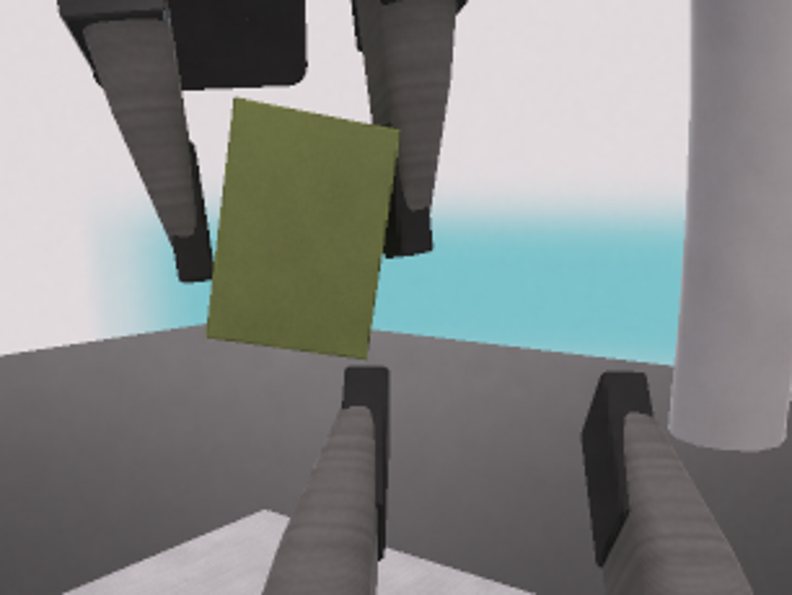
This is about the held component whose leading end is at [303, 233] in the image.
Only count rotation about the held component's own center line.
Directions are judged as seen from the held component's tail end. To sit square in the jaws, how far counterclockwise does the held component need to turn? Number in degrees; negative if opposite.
-16
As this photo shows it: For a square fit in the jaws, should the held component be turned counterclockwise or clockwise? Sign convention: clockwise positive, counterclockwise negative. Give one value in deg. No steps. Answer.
-16
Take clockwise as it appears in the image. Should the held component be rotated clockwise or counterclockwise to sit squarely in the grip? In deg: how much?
Counterclockwise, 16°
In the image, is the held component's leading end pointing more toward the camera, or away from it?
Toward
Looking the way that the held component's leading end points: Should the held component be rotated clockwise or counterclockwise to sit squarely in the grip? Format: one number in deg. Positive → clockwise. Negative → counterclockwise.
16
